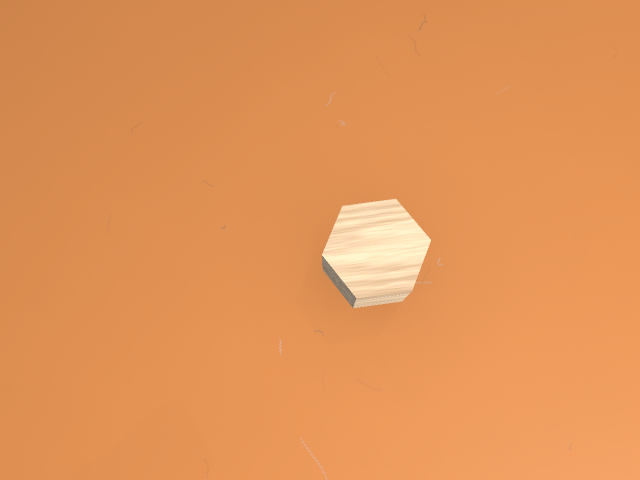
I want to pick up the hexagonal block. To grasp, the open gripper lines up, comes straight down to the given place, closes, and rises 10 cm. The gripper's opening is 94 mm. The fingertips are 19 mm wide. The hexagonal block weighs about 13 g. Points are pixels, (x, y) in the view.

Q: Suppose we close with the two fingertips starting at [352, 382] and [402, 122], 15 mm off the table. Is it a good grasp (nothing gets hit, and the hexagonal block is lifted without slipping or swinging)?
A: Yes.
